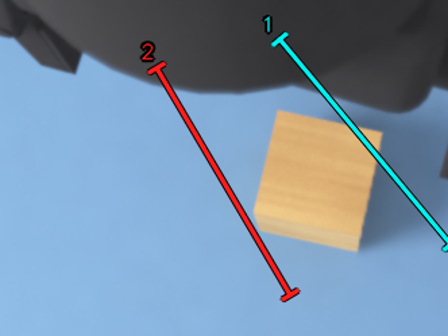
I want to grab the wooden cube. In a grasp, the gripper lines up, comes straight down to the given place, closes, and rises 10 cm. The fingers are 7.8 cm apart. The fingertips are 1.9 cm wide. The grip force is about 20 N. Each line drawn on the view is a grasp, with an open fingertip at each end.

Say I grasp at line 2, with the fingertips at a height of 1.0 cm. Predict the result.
It slips out as the fingers close.
